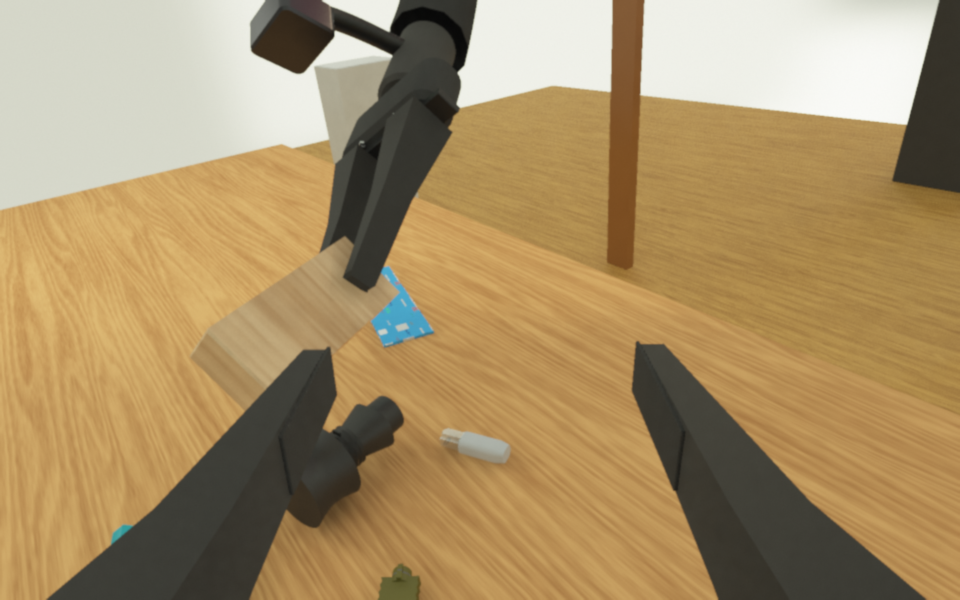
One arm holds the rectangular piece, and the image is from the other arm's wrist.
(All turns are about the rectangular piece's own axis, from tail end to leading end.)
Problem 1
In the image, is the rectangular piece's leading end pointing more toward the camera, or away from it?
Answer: toward

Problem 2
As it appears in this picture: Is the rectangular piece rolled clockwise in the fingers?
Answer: no
